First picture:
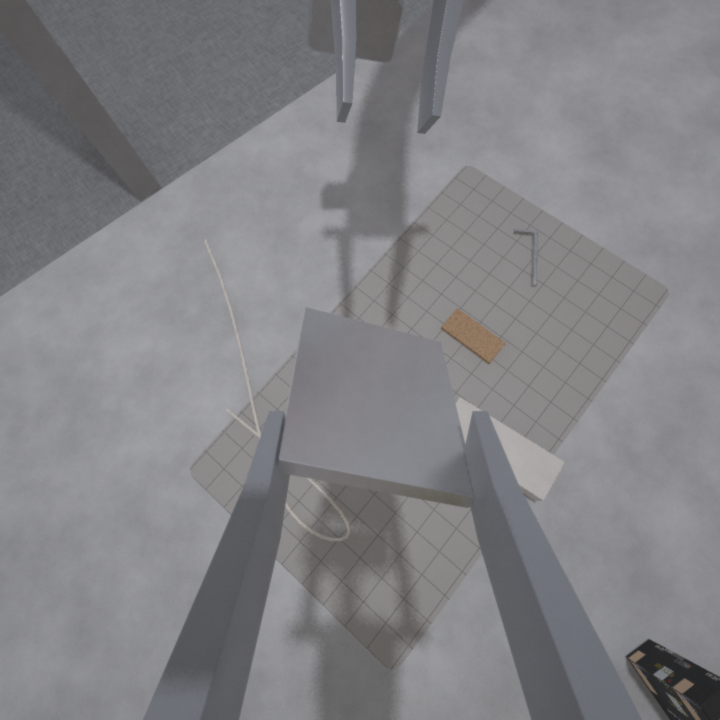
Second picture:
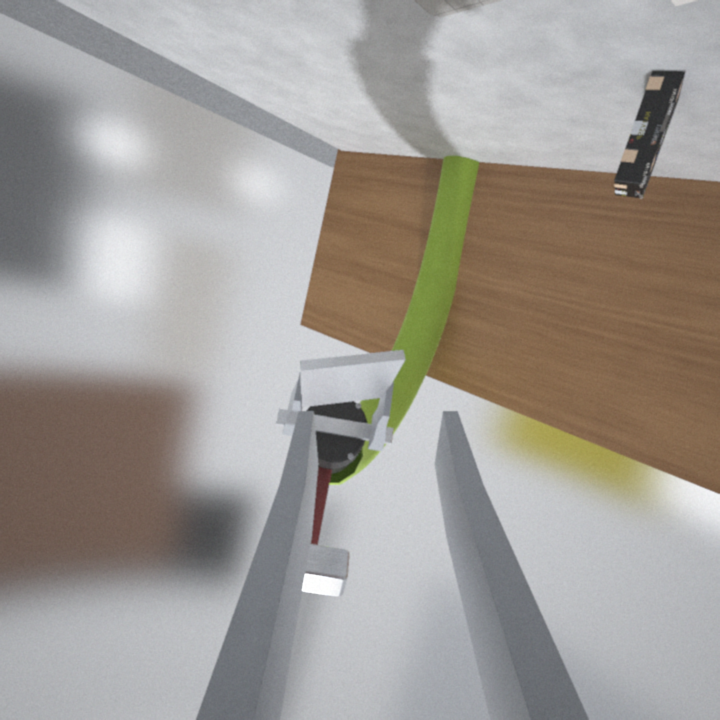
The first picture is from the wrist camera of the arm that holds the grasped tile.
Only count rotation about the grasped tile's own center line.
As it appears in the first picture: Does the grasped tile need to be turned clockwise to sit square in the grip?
No

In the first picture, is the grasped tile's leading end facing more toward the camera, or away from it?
Away
